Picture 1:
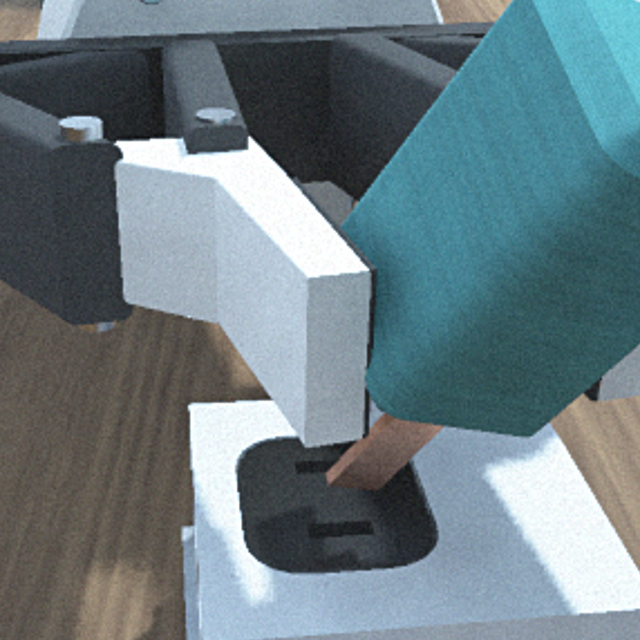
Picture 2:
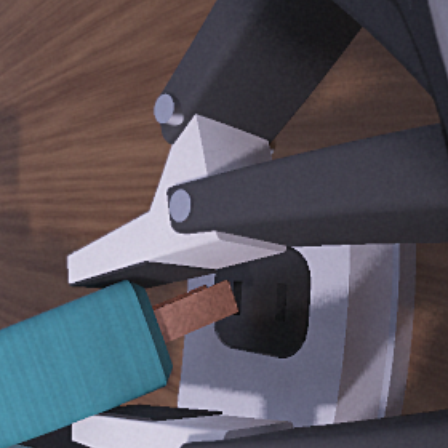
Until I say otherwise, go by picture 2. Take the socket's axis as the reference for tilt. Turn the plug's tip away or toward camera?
away
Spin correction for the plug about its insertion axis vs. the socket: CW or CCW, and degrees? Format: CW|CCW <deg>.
CW 10
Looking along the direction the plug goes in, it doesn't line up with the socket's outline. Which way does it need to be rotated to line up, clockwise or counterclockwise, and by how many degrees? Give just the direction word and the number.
clockwise 10
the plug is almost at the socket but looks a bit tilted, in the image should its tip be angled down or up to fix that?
its tip should be angled down.
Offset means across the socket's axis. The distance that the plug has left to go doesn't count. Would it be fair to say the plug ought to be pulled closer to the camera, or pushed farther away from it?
pulled
